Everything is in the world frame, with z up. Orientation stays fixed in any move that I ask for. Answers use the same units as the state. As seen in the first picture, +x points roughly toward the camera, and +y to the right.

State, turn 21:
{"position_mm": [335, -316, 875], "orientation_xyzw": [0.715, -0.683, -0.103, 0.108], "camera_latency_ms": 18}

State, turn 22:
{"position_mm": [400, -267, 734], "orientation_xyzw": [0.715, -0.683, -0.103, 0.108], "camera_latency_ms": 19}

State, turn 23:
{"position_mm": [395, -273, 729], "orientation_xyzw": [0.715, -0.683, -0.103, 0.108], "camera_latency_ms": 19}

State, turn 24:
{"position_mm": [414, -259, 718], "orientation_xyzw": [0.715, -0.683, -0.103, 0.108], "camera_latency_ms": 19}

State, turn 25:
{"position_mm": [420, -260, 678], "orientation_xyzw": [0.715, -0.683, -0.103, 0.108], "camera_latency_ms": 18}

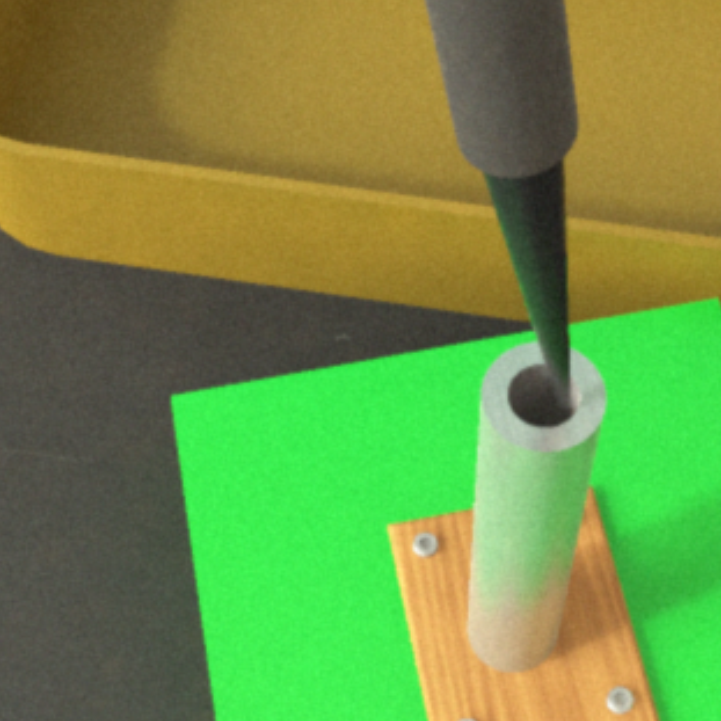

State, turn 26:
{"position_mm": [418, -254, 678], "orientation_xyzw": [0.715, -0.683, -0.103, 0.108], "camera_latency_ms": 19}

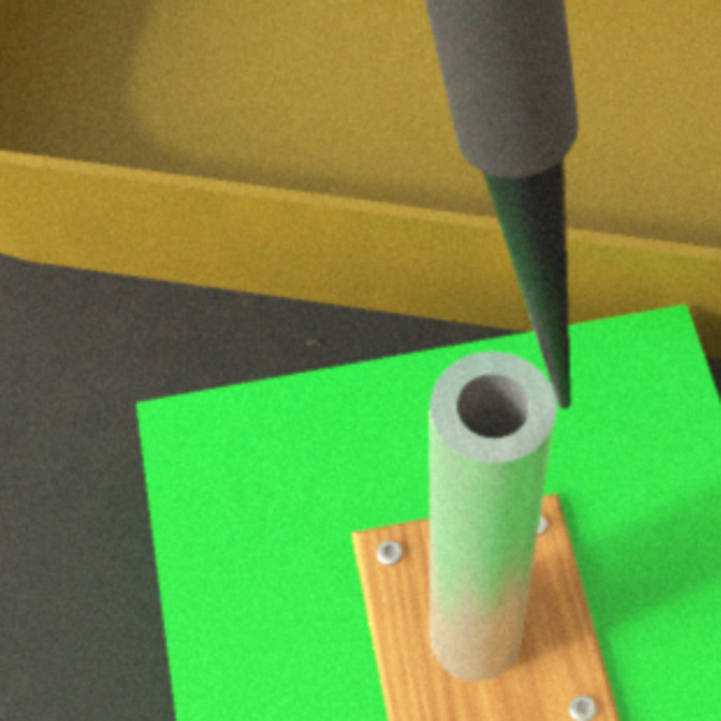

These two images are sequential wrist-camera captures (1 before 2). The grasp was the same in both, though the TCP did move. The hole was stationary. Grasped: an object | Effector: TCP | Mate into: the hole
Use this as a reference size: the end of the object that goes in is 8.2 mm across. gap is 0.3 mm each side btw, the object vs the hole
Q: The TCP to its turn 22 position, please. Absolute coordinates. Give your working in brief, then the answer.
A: Now at [418, -254, 678]
Move by [-18, -13, 56]
x: 418 - 18 = 400
y: -254 - 13 = -267
z: 678 + 56 = 734
So: [400, -267, 734]

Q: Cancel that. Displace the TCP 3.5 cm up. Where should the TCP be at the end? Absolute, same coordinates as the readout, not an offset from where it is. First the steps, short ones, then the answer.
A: Now at [418, -254, 678]
Move by [0, 0, 35]
x: 418 + 0 = 418
y: -254 + 0 = -254
z: 678 + 35 = 713
So: [418, -254, 713]

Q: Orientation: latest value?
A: [0.715, -0.683, -0.103, 0.108]
